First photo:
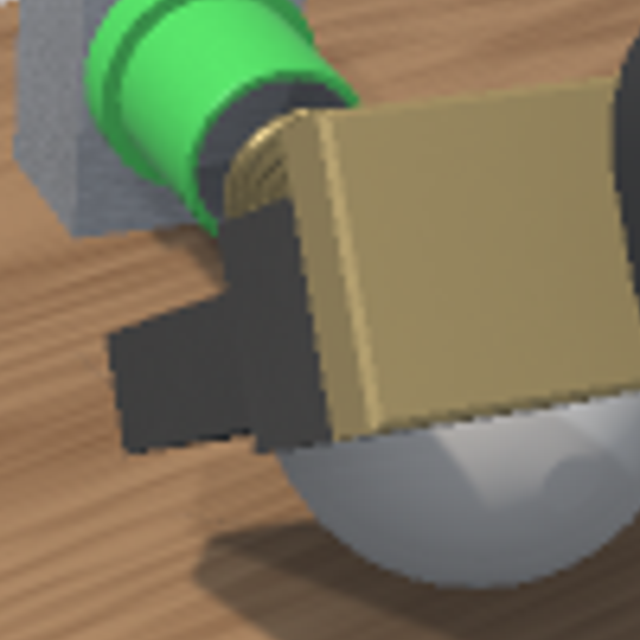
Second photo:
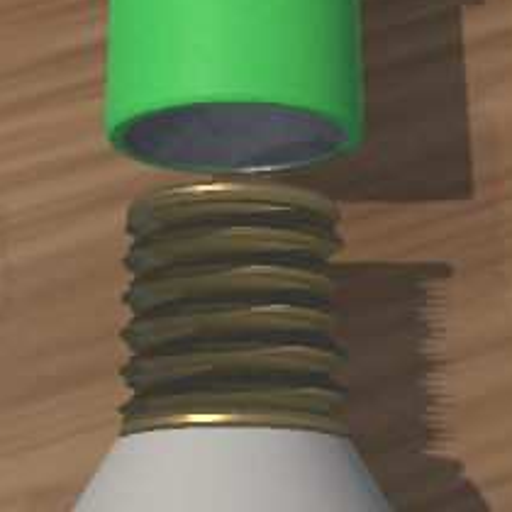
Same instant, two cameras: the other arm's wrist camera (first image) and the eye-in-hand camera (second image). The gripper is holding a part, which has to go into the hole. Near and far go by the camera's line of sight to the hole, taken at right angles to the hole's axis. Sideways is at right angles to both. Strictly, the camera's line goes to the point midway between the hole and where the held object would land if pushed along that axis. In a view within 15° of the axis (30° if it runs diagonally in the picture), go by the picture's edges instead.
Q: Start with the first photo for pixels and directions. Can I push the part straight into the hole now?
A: Yes. It's lined up and straight, so push it straight in.

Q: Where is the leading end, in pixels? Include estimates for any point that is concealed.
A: (299, 181)

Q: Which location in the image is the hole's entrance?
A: (278, 159)

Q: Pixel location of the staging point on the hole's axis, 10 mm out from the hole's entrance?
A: (318, 203)

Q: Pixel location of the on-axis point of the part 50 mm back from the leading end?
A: (531, 439)

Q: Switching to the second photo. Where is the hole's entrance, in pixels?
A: (234, 140)

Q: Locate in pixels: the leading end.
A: (234, 207)

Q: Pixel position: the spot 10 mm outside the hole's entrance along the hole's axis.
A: (234, 270)

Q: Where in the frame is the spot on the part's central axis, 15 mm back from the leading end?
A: (233, 415)

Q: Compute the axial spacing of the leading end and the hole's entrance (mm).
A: 5 mm

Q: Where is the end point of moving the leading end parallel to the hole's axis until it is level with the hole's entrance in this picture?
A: (234, 139)

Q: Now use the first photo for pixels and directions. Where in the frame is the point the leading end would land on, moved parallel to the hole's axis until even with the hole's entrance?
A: (278, 158)

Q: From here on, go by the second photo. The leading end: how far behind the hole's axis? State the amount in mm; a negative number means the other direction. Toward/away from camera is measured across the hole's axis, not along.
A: 0
